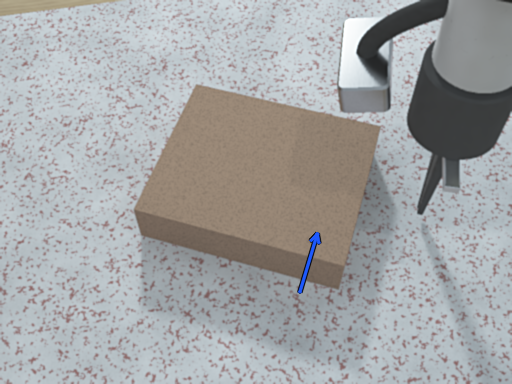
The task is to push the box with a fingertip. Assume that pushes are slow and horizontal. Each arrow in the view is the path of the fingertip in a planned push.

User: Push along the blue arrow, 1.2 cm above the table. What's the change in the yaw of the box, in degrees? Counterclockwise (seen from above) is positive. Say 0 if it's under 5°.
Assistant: 16
